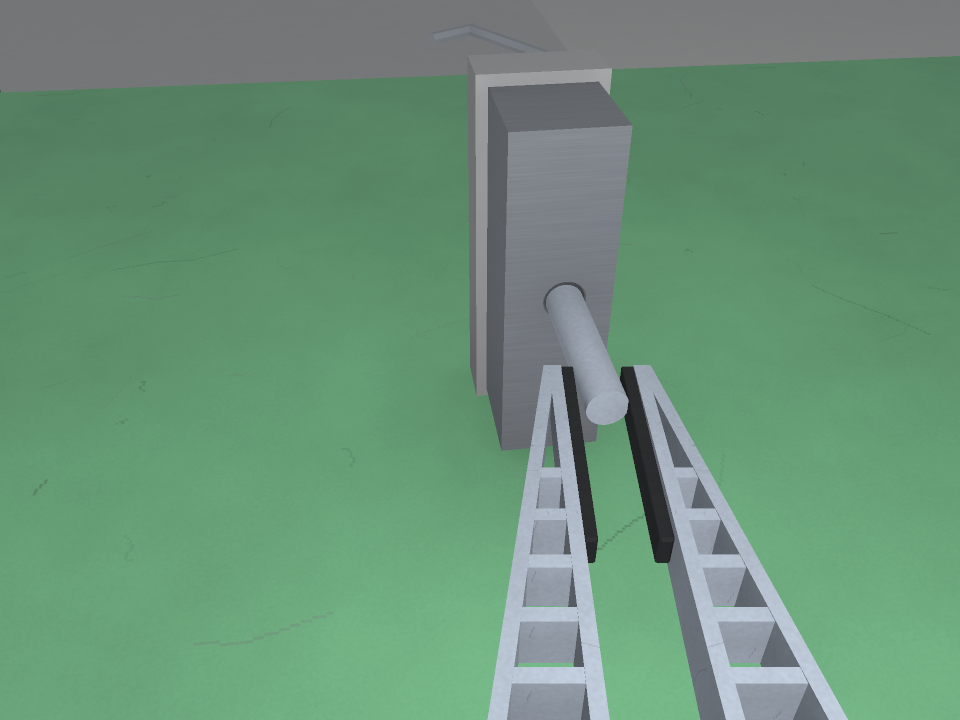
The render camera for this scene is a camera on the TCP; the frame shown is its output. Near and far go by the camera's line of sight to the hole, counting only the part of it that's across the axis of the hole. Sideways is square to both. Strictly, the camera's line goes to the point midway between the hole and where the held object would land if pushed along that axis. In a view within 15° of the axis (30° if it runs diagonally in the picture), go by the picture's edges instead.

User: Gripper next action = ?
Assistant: It's lined up and straight, so guide it straight in.
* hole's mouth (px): (564, 300)
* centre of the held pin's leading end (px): (564, 300)
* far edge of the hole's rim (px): (571, 315)
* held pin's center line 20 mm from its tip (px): (586, 356)
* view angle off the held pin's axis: 36°
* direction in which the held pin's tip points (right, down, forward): [-0.14, -0.60, 0.78]
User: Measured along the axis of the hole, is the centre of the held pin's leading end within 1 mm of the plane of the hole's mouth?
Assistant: yes
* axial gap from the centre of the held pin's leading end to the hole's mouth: 0 mm
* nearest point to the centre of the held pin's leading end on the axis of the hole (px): (564, 301)
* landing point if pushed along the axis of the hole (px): (563, 300)
